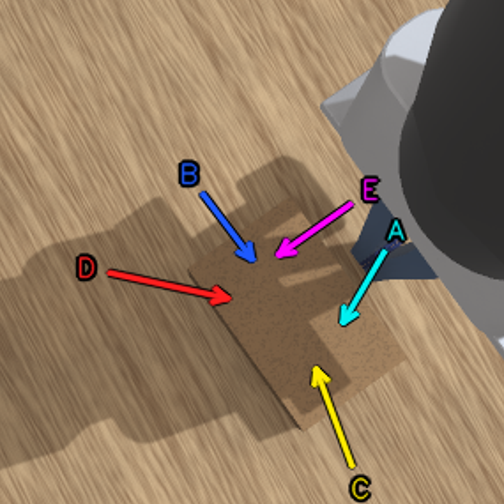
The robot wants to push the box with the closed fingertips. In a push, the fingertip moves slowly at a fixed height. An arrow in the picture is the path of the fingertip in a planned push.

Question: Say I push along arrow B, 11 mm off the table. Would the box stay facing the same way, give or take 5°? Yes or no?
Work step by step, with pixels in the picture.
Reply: The push goes from [202, 194] to [252, 259].
In the picture, it goes mostly down.
The center of mass is at [293, 315].
The push's line passes through the center of mass.
Pushing down, through the center of mass, slides it with almost no turn.
Answer: Yes
